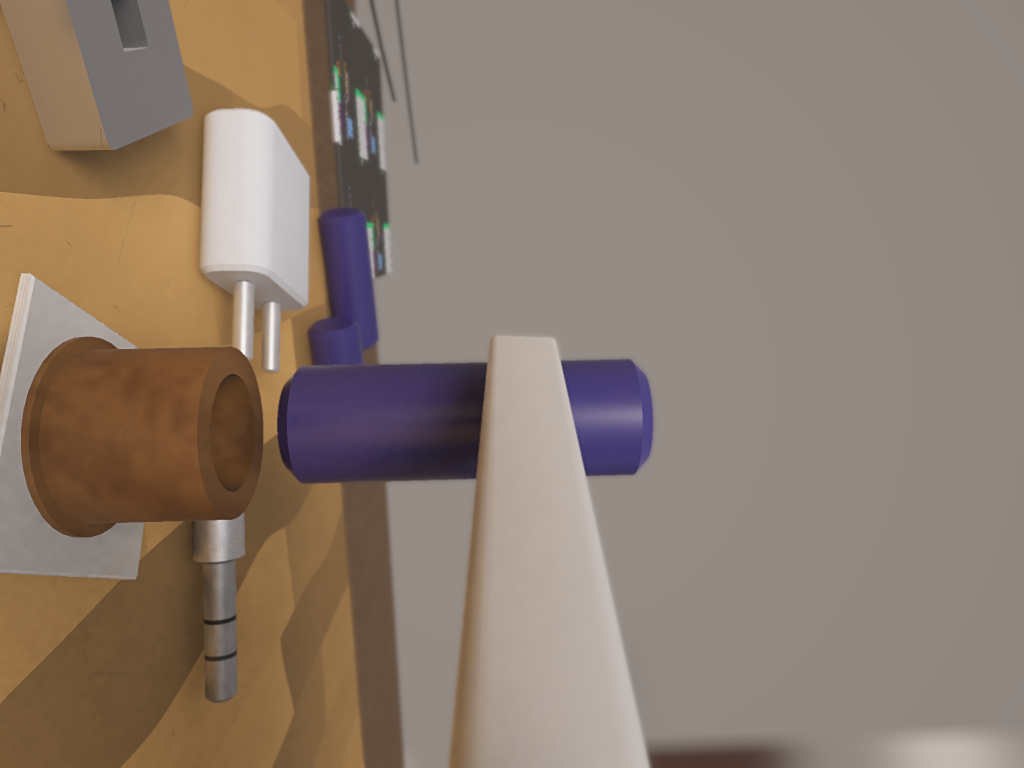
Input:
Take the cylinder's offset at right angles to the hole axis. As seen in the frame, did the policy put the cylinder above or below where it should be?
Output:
Above
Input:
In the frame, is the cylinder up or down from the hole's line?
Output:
It's up from the line in the frame.
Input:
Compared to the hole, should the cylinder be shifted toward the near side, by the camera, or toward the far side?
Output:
Toward the far side, 2 mm.
